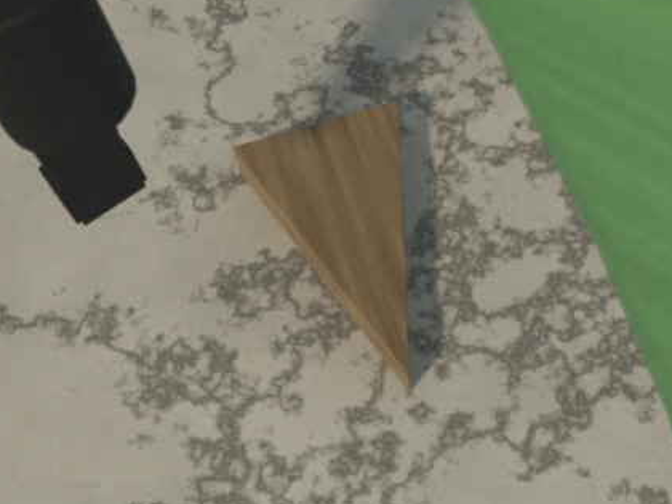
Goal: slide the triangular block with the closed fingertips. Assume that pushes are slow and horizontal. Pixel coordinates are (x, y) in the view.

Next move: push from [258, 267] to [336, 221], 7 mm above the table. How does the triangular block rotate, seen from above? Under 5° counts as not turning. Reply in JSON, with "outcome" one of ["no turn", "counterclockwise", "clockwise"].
{"outcome": "no turn"}
